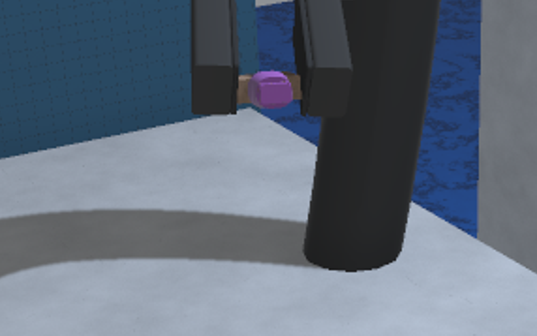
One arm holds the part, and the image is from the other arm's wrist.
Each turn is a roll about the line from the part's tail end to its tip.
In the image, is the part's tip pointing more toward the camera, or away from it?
toward
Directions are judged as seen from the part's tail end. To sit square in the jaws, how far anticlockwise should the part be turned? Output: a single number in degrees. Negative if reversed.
6
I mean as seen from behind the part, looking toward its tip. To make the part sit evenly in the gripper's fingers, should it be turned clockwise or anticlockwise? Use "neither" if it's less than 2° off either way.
anticlockwise
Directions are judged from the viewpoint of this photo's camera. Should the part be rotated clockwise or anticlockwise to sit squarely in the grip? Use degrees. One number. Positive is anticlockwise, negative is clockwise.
-6
